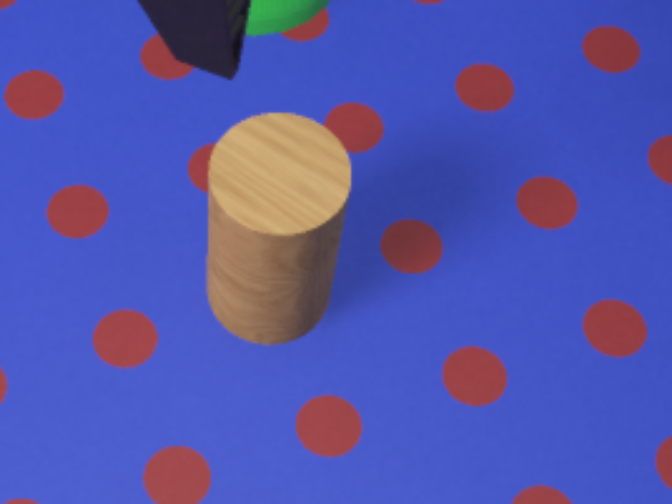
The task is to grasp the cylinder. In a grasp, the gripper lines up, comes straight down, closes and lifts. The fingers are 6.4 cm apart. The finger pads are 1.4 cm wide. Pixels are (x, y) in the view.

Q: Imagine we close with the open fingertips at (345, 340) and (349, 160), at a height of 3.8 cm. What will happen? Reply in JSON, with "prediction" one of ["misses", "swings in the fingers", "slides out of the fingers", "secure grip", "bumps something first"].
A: {"prediction": "slides out of the fingers"}
